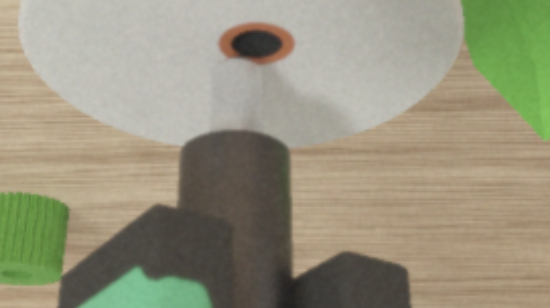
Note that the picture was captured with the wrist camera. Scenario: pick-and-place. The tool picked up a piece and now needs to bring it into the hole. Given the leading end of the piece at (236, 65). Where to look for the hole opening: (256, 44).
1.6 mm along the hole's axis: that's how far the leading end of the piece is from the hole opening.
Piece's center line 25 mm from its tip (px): (233, 288)
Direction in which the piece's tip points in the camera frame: [0.00, -0.81, 0.58]
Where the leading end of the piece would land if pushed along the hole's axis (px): (236, 54)
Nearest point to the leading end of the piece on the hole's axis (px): (256, 56)
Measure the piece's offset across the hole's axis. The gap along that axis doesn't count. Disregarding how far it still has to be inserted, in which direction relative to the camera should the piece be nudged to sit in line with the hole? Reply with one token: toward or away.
toward
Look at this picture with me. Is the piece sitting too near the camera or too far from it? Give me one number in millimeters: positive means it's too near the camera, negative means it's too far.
-2.0 mm
